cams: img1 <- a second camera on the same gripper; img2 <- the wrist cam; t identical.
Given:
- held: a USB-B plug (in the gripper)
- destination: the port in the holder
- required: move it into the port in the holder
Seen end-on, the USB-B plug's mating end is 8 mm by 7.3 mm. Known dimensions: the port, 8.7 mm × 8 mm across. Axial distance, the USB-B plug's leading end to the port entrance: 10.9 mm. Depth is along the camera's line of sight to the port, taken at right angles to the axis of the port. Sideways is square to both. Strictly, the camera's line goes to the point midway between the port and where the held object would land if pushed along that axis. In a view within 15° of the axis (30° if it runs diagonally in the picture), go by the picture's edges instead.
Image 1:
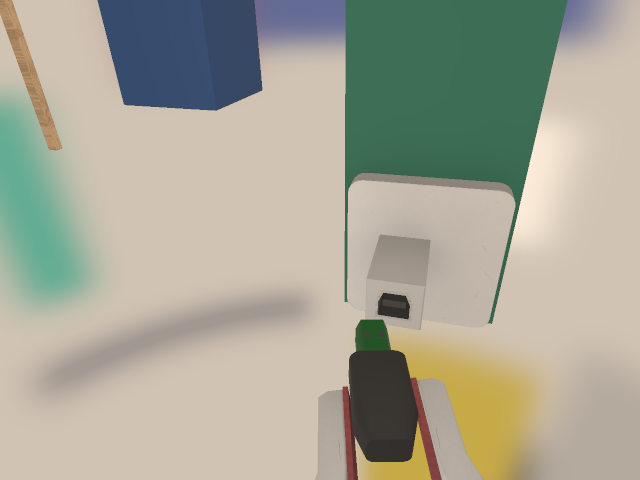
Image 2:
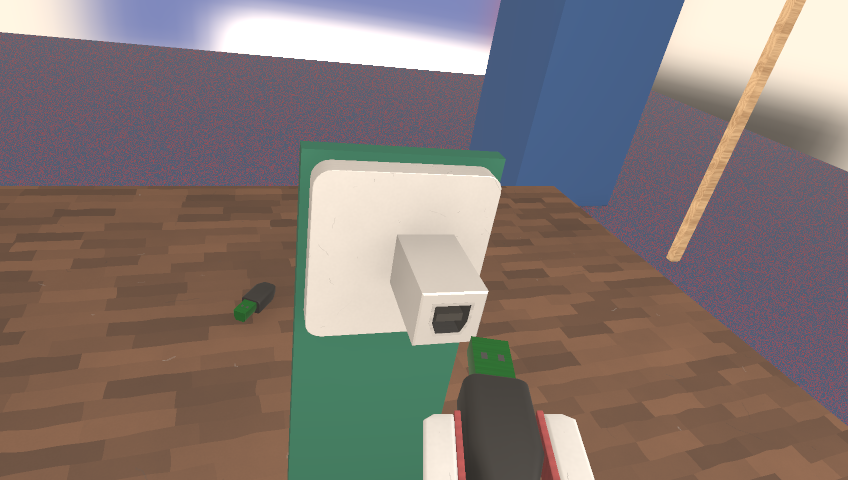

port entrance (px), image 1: (393, 305)
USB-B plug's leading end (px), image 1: (371, 329)
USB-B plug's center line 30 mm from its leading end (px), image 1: (386, 434)
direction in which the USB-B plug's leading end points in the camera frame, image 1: [0.00, -0.50, 0.87]
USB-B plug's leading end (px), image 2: (485, 350)
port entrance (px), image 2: (450, 319)
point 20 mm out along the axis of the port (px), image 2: (481, 384)
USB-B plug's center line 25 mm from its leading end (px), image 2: (500, 450)
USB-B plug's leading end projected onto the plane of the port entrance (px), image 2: (468, 318)
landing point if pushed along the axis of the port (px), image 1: (377, 303)
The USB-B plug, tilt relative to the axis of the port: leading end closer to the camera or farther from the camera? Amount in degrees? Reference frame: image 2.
farther, 8 deg
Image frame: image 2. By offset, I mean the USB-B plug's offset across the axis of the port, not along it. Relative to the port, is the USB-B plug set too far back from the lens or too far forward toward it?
Too far back from the lens, 2.2 mm.
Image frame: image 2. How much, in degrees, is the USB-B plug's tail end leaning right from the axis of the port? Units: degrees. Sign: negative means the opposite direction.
-13
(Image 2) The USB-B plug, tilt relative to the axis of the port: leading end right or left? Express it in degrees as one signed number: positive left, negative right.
-13
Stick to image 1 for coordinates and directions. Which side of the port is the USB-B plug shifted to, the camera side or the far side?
The far side, 0.7 mm.
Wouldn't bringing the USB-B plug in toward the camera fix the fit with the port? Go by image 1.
Yes
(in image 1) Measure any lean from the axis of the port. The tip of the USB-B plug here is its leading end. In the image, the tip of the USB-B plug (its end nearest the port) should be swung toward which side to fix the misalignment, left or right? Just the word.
right
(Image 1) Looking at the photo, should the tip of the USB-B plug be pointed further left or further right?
It should be pointed further right.
